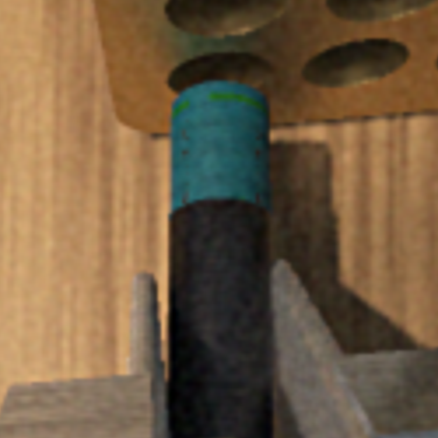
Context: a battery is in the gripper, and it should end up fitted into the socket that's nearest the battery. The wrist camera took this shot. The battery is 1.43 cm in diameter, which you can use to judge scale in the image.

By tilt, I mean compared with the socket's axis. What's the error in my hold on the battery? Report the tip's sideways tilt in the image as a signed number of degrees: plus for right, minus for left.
5°
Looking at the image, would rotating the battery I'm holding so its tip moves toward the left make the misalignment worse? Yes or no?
No
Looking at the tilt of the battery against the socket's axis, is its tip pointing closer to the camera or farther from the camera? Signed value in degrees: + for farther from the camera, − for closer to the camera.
10
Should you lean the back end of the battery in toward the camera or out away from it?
away
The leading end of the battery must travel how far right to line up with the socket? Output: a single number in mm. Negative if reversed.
0
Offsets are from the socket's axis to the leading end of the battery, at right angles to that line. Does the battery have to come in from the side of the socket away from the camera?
Yes
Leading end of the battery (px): (220, 108)
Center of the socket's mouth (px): (219, 76)
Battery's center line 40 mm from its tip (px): (219, 375)
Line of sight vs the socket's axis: 66°
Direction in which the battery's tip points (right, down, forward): [0.02, -0.97, 0.22]
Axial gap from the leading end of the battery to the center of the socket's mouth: 4 mm
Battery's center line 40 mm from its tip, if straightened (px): (245, 382)
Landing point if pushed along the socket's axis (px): (217, 84)
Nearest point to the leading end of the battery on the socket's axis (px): (221, 101)
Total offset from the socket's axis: 3 mm
